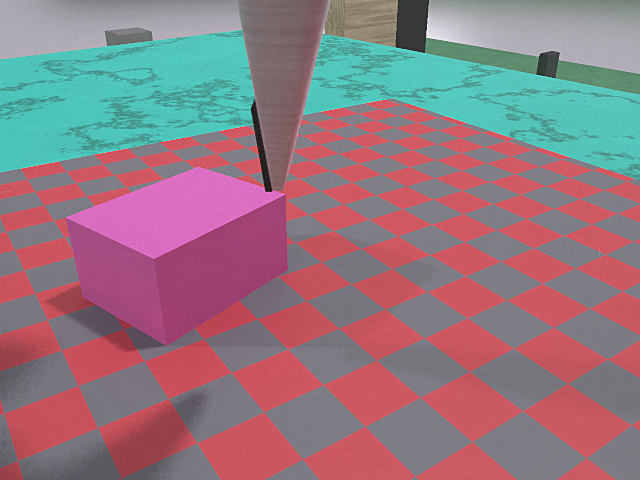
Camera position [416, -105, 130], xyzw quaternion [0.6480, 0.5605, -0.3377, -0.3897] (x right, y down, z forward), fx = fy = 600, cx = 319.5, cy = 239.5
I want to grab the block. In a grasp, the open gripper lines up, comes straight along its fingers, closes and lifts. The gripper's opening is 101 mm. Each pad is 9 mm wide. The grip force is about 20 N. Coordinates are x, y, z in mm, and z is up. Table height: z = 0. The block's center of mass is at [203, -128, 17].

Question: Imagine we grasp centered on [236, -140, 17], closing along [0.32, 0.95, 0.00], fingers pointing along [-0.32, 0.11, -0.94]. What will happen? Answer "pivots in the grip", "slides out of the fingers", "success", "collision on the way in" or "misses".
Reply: slides out of the fingers
